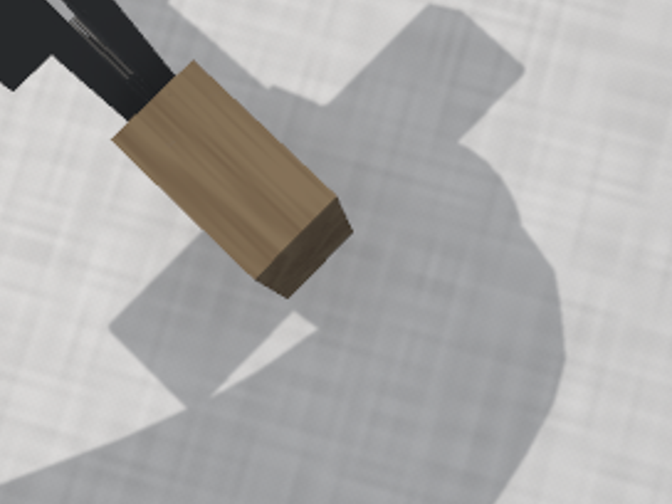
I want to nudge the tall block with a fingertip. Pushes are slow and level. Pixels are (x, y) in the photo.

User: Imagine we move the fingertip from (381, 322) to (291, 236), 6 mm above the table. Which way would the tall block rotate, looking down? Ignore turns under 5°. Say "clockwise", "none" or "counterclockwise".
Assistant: none
